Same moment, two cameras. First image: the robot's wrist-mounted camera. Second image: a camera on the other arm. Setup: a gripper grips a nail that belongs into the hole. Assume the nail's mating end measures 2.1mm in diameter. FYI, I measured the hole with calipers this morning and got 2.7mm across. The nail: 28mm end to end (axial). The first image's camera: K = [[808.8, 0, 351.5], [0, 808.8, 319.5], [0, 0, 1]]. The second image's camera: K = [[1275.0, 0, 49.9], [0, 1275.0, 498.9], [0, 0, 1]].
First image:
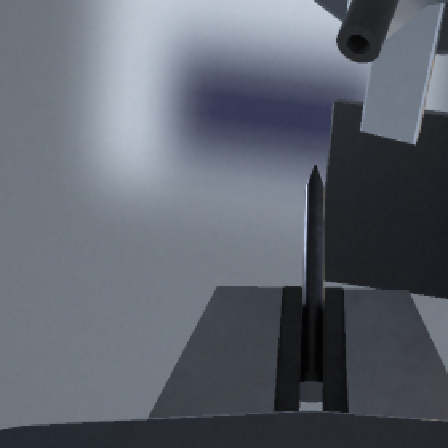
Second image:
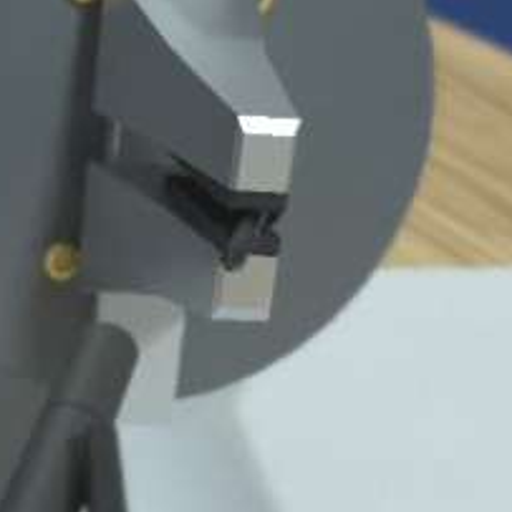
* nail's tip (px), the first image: (315, 165)
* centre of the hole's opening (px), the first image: (358, 44)
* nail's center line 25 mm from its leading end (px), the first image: (311, 367)
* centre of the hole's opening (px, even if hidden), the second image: (105, 350)
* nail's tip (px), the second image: (228, 269)
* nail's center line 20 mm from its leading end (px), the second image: (253, 218)
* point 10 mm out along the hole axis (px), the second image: (132, 283)
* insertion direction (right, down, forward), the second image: [-0.25, 0.63, -0.74]
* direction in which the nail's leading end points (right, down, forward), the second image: [-0.24, 0.39, -0.89]
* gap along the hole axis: 12.0 mm
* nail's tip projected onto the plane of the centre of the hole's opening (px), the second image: (203, 351)
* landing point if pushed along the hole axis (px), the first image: (344, 90)
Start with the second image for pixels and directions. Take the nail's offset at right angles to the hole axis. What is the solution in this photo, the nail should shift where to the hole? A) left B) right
A
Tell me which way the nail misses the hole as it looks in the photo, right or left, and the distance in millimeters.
Right, 6.8 millimeters
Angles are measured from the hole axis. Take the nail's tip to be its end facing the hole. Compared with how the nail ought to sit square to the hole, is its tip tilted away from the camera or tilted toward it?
Toward it
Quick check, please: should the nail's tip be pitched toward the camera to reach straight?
No
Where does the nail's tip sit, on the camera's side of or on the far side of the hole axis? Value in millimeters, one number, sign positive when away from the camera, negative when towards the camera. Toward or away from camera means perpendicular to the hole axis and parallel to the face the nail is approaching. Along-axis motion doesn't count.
-2.8
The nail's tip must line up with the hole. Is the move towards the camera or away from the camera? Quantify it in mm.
away, 2.8 mm
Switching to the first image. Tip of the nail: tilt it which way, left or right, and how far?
15.4° to the right
